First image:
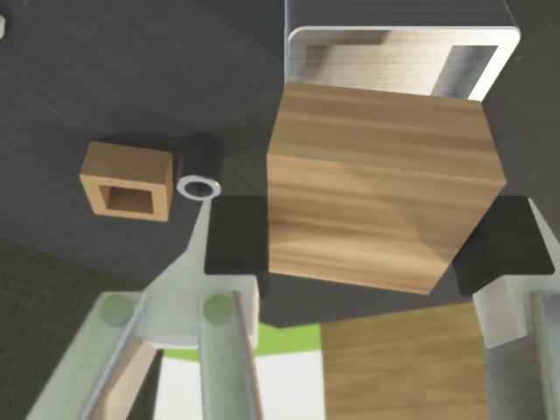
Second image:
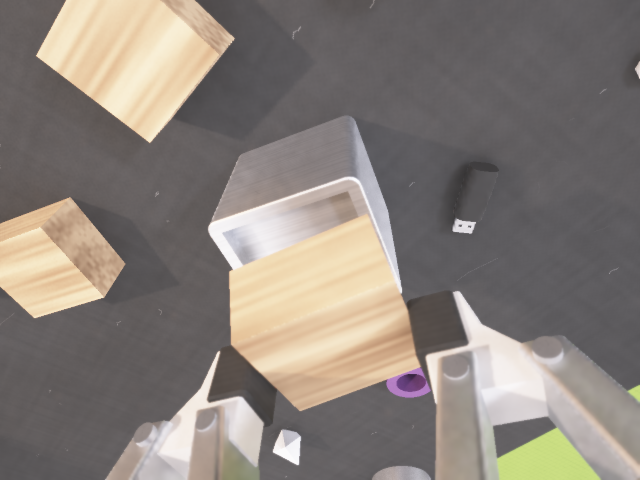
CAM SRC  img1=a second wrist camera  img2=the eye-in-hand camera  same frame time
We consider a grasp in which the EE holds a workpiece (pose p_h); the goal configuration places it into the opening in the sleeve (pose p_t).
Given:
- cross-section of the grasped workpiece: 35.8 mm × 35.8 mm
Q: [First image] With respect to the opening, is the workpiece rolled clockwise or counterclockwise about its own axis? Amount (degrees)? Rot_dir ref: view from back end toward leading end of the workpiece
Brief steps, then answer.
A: Across its leading end, its midline runs from [284, 152] to [445, 170]
Matched to the opening, that would run from [284, 152] to [445, 170]
So it's rolled about 0°
Final answer: 0°

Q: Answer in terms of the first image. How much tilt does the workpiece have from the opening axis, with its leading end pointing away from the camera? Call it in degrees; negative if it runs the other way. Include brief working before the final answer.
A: If it were straight, the workpiece would be seen about 54° from end-on
It's seen about 42° from end-on
Its back end leans 54 - 42 = 12° toward the camera, so its leading end points away from the camera
Final answer: +12

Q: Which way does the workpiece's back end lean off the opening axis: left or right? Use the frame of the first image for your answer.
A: left
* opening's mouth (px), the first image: [380, 114]
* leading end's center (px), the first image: [363, 161]
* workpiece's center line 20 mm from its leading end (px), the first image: [361, 232]
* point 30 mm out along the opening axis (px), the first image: [400, 226]
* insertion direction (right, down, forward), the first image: [0.00, -0.87, 0.50]
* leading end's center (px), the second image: [323, 286]
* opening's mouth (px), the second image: [309, 263]
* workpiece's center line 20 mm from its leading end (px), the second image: [339, 351]
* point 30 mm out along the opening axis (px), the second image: [302, 343]
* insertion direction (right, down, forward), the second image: [0.03, -0.58, 0.81]
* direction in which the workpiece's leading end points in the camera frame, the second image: [-0.18, -0.65, 0.74]
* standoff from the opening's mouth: 13.2 mm
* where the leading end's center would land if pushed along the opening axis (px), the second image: [324, 255]
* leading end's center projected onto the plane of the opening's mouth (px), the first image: [357, 117]

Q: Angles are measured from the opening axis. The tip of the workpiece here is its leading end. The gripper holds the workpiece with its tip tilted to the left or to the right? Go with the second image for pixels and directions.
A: The tip is tilted to the left.
